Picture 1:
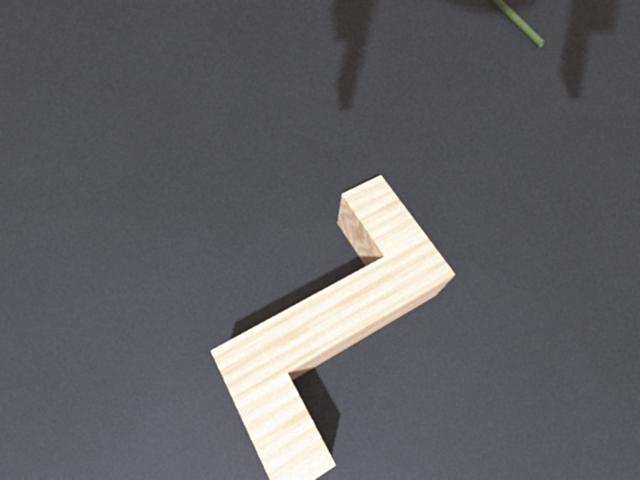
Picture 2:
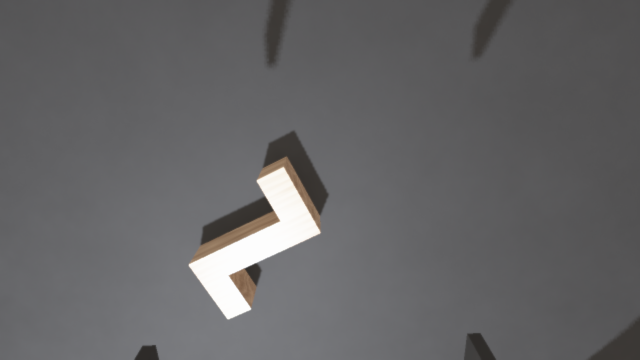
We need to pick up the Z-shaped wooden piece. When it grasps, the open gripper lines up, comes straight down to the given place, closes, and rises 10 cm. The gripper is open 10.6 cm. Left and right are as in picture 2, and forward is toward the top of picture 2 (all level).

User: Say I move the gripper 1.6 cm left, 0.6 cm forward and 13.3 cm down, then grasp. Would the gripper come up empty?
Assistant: No
